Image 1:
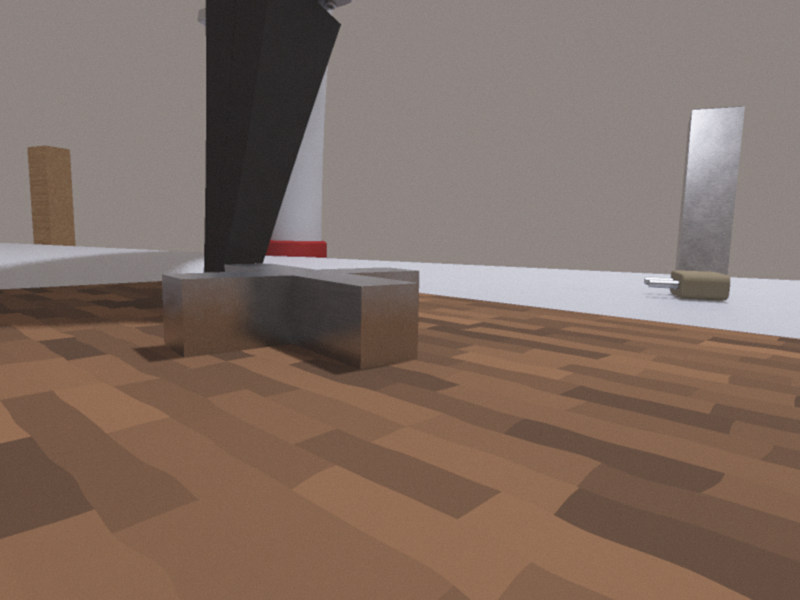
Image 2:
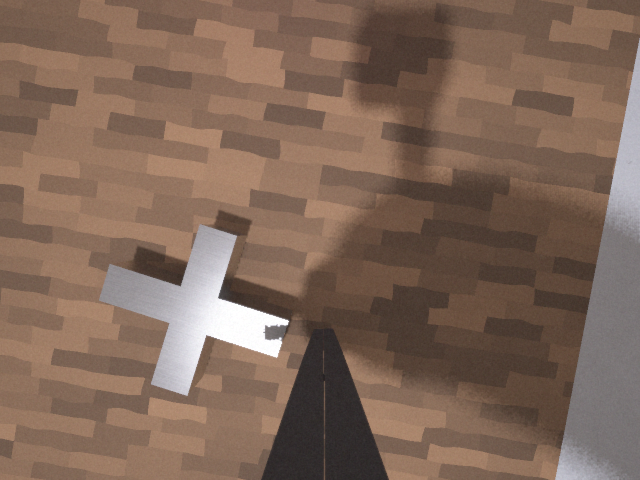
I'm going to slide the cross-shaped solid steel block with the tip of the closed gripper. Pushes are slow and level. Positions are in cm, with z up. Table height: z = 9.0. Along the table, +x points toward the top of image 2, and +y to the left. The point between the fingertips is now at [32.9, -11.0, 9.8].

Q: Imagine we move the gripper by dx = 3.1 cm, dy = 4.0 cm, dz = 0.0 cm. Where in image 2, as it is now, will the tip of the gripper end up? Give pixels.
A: [242, 280]

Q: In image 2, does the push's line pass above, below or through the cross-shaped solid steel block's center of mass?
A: Above it

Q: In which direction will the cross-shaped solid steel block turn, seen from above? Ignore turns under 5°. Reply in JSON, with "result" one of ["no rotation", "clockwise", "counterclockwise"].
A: {"result": "counterclockwise"}

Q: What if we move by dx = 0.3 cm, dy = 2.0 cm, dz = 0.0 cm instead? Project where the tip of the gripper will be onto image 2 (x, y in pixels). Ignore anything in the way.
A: [284, 336]

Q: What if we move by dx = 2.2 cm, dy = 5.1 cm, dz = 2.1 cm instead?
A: [204, 310]
